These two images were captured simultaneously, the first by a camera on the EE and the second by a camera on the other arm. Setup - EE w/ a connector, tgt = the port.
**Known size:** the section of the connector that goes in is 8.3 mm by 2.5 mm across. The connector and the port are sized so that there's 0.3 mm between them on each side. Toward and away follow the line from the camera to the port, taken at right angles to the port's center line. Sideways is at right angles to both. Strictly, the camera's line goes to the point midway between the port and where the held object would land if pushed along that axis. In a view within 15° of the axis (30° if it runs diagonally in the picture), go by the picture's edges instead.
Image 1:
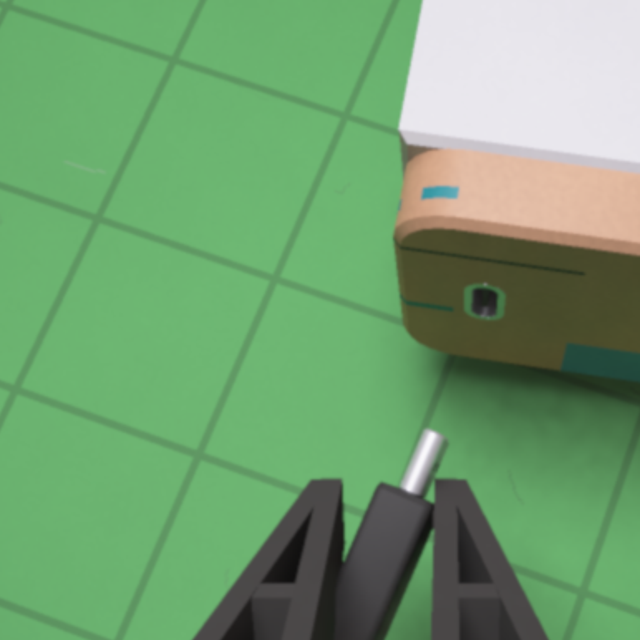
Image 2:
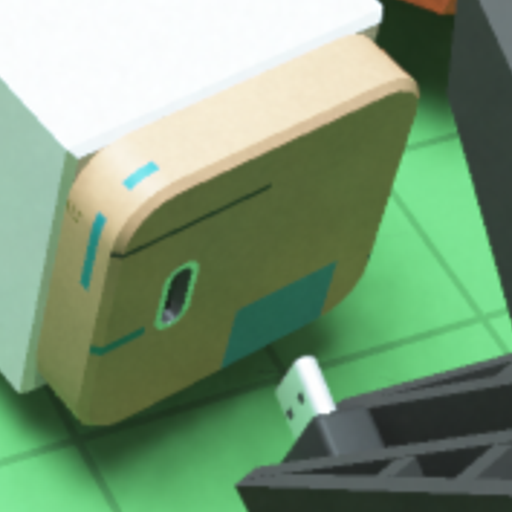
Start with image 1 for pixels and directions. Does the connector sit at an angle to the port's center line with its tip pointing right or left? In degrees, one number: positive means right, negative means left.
+14
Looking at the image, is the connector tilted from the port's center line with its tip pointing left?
no
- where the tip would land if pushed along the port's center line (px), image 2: (174, 244)
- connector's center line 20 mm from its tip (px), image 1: (363, 605)
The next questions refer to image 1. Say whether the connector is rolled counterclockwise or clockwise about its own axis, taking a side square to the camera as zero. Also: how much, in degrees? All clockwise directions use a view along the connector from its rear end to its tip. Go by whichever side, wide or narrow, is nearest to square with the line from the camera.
counterclockwise, 6°
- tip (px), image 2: (294, 374)
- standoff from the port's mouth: 19.9 mm
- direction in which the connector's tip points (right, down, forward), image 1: [0.40, -0.92, 0.03]
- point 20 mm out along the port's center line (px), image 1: (458, 462)
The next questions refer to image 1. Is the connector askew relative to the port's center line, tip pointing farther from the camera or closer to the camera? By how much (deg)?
closer, 13°
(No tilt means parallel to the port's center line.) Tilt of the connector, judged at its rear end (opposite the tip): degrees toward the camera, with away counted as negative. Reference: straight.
-13°
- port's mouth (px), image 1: (484, 302)
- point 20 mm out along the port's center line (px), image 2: (293, 424)
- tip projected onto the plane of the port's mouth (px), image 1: (466, 265)
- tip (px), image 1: (437, 434)
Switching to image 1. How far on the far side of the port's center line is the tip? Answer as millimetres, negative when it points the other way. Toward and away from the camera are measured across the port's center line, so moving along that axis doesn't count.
-9.7
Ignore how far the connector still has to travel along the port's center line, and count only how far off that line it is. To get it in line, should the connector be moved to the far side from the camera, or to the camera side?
To the far side from the camera, 9.7 mm.
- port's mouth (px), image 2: (176, 295)
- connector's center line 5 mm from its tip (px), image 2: (312, 418)
